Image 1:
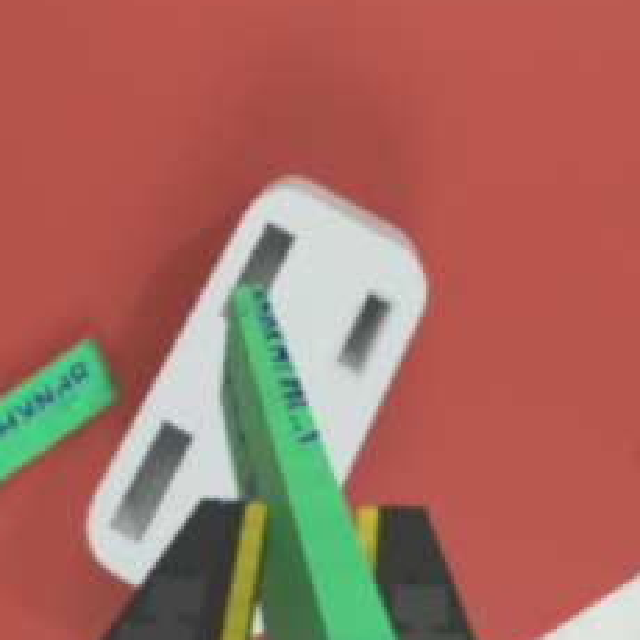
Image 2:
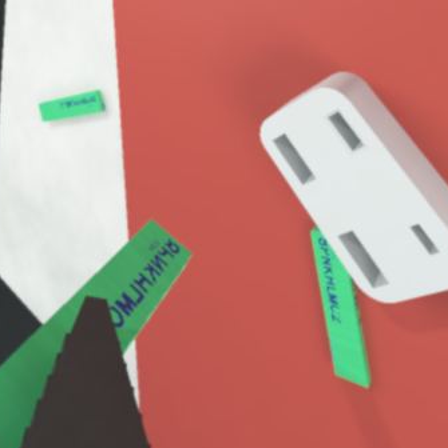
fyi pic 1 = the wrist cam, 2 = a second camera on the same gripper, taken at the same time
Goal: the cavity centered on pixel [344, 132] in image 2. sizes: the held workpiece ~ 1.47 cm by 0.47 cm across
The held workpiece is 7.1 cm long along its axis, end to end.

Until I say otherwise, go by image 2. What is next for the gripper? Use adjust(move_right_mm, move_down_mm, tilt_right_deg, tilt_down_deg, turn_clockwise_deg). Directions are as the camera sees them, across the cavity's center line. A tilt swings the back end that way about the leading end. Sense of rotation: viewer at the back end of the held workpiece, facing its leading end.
adjust(25.6, -10.2, -13, 10, 25)
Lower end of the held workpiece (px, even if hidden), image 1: [241, 338]
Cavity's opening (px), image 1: [363, 333]
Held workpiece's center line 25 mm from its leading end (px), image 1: [266, 430]
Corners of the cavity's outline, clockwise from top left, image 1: [369, 293], [390, 305], [357, 374], [336, 362]
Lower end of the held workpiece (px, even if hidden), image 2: [168, 241]
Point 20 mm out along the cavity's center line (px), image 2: [329, 151]
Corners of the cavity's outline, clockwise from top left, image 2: [326, 118], [337, 112], [363, 147], [352, 152]
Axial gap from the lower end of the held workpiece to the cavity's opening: 84 mm
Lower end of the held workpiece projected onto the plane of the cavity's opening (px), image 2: [282, 138]
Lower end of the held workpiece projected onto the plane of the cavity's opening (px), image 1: [284, 236]
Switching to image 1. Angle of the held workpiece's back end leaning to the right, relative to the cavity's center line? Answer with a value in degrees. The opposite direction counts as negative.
+14
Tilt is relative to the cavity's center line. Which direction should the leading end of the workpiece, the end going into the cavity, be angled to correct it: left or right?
right
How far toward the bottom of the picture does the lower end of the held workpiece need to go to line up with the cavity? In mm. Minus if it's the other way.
+20
